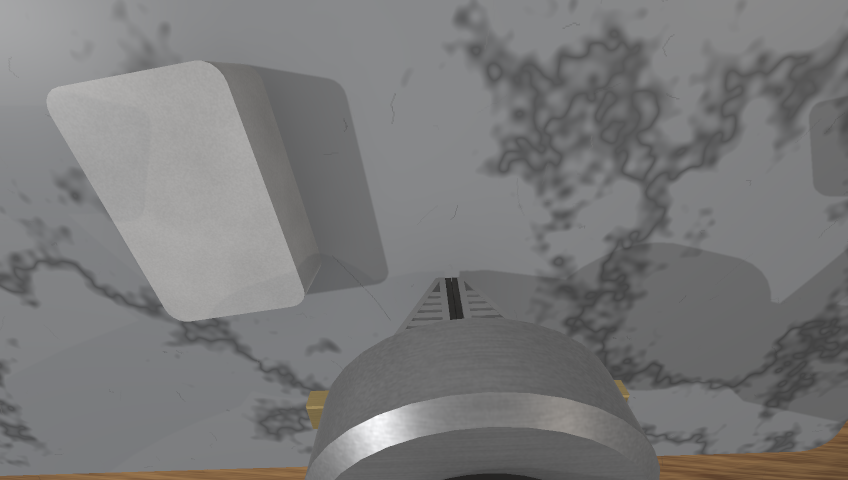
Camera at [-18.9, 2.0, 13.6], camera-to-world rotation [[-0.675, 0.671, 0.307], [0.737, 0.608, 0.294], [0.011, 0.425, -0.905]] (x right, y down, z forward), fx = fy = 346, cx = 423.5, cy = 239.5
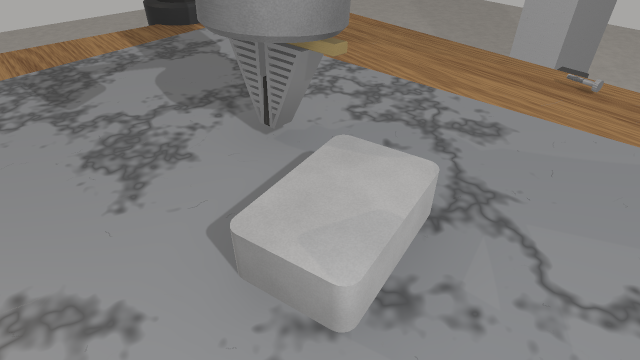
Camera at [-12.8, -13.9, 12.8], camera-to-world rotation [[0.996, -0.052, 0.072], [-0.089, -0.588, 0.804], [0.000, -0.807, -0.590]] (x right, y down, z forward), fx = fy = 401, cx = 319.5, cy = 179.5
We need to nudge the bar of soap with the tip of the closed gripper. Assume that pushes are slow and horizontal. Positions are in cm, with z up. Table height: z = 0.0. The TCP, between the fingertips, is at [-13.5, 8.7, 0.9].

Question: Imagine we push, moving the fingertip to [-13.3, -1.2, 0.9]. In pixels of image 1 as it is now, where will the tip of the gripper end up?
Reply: [246, 138]

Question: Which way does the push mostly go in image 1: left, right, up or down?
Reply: left

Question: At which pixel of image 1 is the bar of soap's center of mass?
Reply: [212, 200]

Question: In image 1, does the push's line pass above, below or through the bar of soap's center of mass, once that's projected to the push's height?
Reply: Above it

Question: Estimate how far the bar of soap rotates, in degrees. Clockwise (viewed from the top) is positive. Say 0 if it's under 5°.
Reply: -14

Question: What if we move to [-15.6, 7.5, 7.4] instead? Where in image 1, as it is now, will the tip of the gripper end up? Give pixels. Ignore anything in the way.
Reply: [497, 362]
